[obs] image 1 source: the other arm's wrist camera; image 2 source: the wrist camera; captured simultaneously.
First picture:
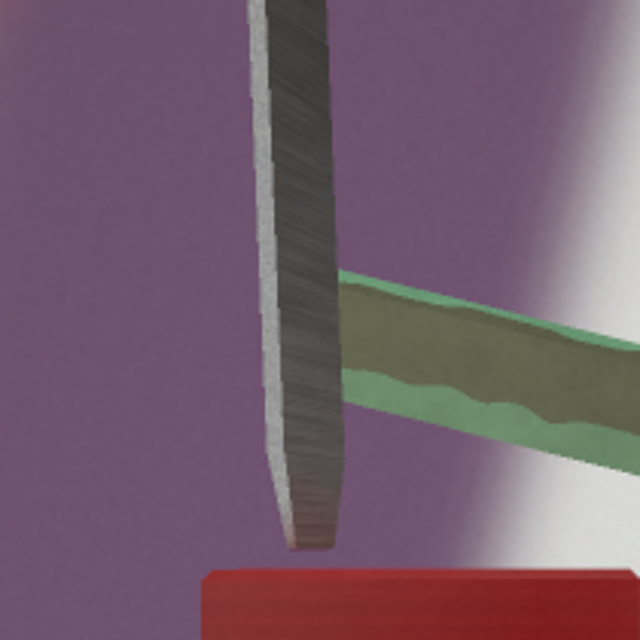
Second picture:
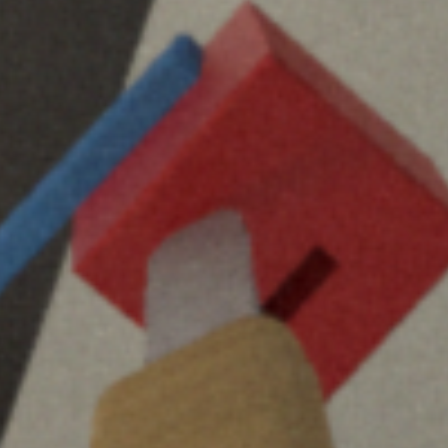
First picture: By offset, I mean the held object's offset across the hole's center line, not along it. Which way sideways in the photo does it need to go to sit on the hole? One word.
right
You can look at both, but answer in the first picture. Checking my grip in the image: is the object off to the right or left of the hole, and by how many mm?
Left, 14.3 mm
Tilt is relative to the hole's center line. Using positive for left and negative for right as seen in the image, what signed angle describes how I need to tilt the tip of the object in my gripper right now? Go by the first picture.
2.0°
